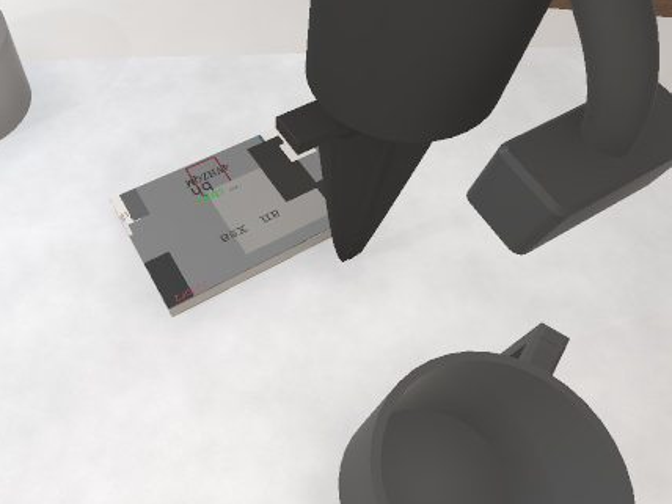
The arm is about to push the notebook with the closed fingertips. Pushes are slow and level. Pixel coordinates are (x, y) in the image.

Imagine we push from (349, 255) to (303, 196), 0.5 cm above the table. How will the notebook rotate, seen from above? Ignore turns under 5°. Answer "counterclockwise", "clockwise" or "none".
counterclockwise
